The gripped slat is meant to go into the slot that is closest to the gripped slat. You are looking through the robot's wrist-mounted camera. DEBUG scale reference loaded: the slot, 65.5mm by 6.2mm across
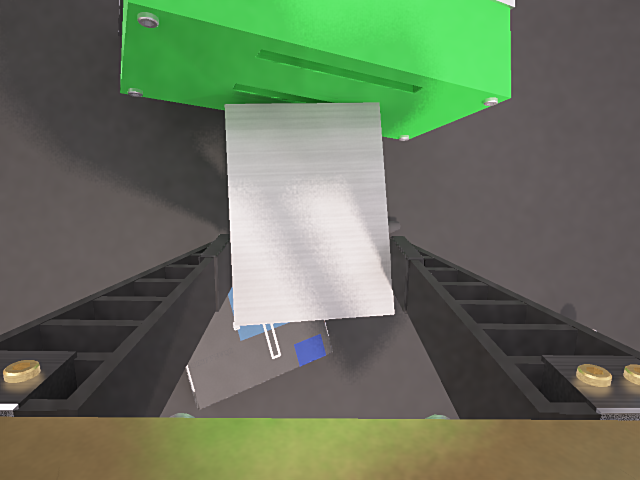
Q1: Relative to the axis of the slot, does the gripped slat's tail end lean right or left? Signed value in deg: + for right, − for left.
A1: 4.0

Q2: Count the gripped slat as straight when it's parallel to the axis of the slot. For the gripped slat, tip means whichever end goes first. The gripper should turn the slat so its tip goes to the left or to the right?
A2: So the tip goes to the right.

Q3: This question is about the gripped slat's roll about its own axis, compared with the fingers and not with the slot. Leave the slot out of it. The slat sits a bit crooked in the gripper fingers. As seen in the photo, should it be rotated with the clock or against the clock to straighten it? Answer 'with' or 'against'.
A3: against

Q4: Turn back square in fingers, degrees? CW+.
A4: -5.9°

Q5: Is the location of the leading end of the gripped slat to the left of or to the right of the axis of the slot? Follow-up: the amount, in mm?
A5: 3.1 mm left

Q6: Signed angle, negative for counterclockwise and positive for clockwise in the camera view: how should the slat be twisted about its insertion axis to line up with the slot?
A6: 19.1°

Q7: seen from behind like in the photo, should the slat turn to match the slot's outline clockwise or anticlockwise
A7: clockwise

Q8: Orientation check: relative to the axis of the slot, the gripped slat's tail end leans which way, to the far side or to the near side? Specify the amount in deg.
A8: 1.2° to the near side
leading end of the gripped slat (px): (303, 105)
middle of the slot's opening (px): (310, 101)
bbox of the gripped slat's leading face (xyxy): [224, 102, 379, 108]
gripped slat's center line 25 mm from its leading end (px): (306, 163)
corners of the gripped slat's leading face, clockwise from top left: (224, 103), (379, 102), (376, 106), (225, 108)
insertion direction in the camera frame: [0.01, -1.00, 0.06]
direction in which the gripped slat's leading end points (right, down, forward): [-0.06, -1.00, 0.07]
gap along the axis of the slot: 2.3 mm
